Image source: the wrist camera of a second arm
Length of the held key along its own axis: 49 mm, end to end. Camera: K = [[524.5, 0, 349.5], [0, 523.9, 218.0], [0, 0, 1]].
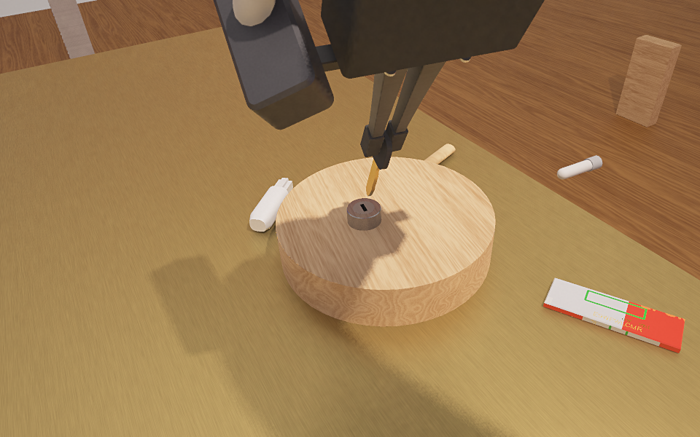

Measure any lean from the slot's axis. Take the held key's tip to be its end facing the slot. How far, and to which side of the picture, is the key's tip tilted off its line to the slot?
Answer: 13° to the left
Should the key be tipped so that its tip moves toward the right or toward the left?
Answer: Its tip should move toward the right.
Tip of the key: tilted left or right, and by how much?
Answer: Left by 13°
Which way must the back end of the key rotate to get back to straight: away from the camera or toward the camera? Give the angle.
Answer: Away from the camera, 10°
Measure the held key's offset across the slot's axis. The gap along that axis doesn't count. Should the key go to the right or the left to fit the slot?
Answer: It should go to the left.
